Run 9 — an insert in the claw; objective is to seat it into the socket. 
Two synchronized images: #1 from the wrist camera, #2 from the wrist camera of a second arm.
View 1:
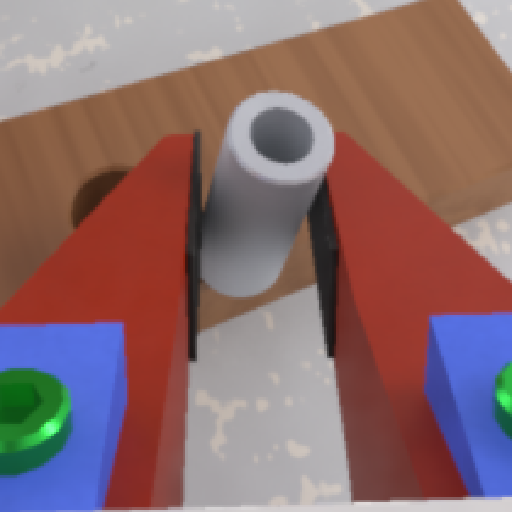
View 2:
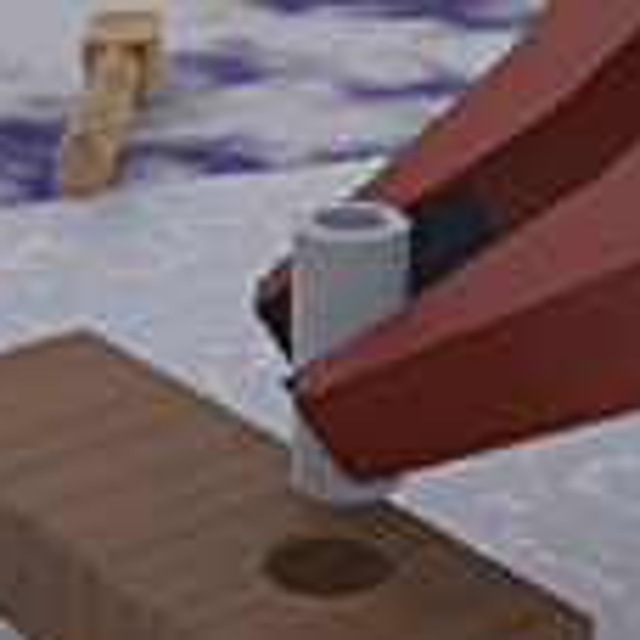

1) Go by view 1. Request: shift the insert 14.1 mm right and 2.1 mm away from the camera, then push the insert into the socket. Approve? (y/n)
No. That move goes the wrong way. Move the insert 14.1 mm left and 2.1 mm away from the camera. Then guide it straight in.
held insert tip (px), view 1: [238, 253]
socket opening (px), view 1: [119, 210]
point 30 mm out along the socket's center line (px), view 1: [144, 52]
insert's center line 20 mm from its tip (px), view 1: [272, 161]
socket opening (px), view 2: [328, 562]
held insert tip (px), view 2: [347, 477]
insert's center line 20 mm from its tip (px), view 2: [349, 271]
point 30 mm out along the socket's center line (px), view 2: [330, 225]
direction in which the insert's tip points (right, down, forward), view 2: [-0.01, 0.88, 0.47]
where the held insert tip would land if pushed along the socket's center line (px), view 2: [347, 486]
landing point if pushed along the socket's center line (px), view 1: [236, 257]
